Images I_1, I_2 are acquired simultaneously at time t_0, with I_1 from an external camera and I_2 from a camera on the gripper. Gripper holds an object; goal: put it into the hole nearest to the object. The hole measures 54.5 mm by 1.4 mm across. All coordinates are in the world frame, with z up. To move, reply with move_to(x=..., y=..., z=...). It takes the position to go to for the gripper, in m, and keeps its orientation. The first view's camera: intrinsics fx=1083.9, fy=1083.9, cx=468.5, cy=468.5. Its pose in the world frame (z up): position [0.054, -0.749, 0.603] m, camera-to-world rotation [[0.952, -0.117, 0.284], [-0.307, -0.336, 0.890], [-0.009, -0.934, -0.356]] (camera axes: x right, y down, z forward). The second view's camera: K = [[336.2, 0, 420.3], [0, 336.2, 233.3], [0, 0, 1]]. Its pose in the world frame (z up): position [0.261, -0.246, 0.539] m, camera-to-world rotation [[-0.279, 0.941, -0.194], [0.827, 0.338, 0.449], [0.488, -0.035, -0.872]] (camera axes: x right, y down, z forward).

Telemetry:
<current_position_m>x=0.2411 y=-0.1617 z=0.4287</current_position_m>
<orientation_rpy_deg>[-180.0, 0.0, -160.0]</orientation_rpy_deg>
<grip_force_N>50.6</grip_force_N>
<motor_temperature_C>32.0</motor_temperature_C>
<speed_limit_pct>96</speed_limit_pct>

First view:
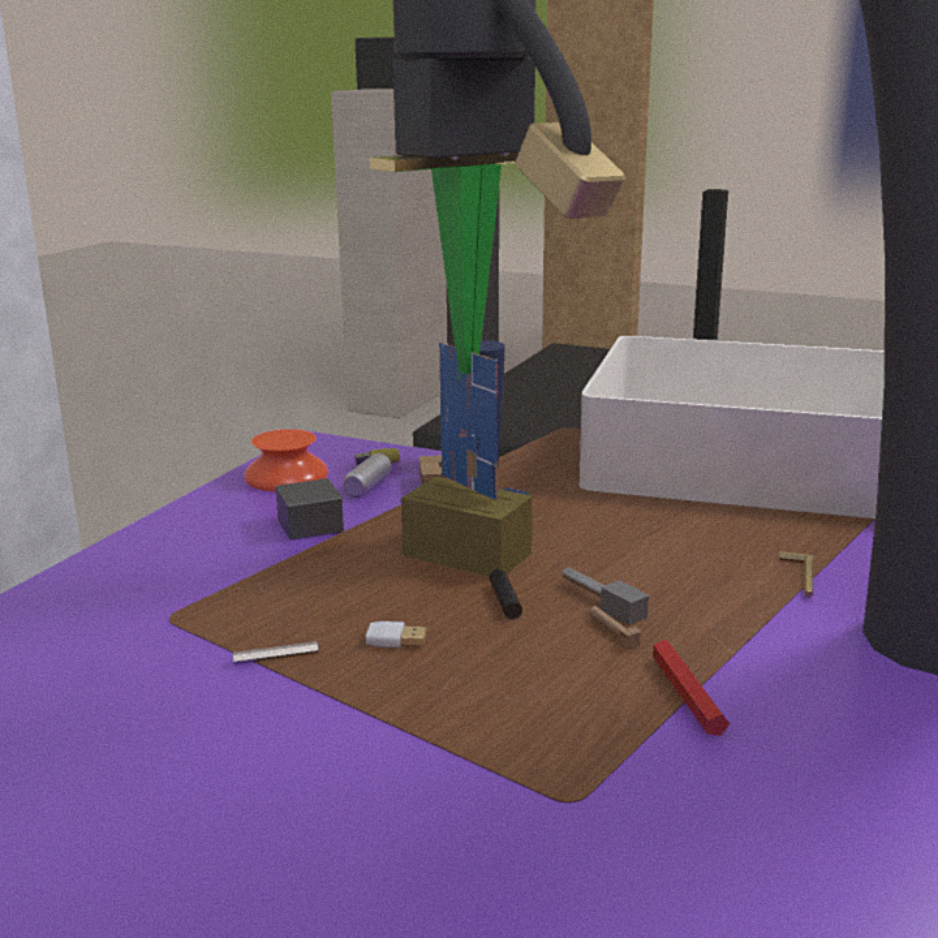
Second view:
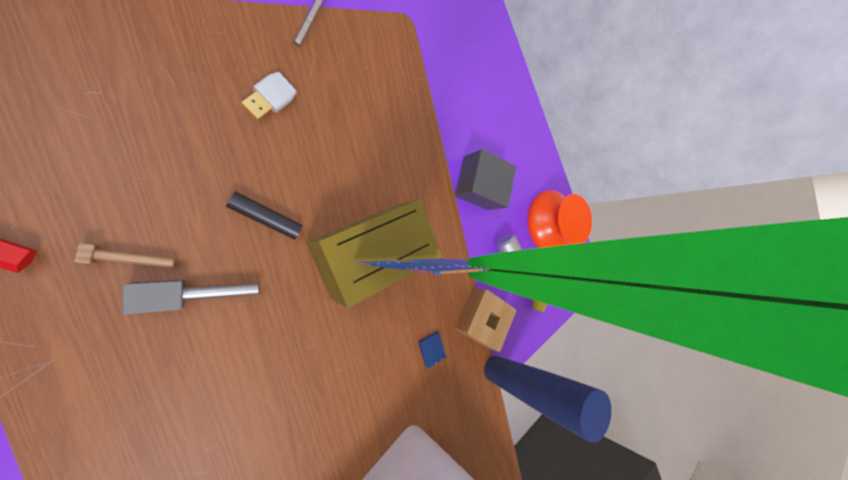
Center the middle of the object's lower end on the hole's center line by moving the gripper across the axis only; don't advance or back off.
move_to(x=0.2426, y=-0.1633, z=0.4287)

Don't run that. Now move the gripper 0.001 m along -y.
move_to(x=0.2411, y=-0.1627, z=0.4287)
